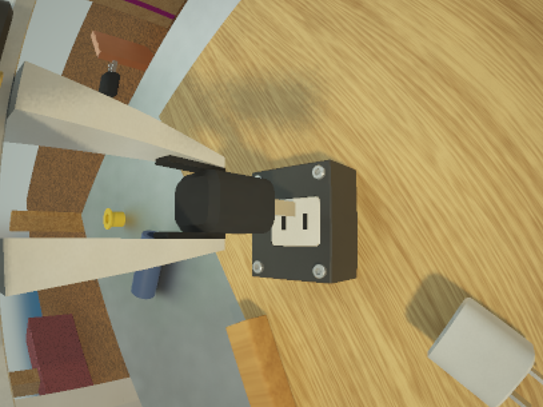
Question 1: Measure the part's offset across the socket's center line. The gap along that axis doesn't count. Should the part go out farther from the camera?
Yes
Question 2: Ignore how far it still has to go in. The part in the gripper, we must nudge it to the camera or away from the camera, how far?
Away from the camera, 2 mm.
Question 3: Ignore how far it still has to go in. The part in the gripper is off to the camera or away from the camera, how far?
To the camera, 2 mm.
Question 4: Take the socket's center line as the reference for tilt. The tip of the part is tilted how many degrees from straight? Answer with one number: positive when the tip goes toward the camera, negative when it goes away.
+3°
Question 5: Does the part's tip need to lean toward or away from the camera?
It needs to lean away from the camera.
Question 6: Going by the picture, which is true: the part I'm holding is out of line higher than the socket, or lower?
higher
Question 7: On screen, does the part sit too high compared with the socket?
Yes
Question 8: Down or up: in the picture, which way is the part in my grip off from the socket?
up
